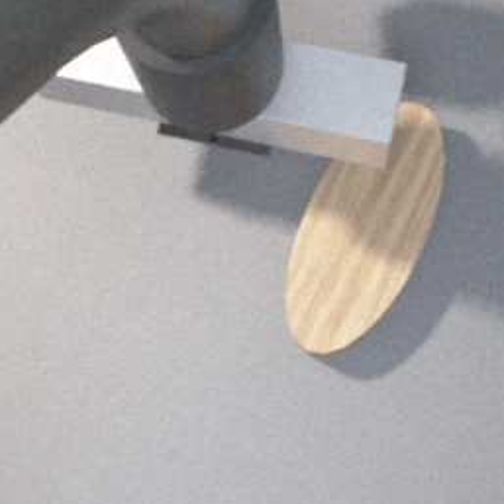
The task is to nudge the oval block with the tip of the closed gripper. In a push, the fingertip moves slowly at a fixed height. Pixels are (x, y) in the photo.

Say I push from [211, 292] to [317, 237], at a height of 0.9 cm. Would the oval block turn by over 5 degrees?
No.
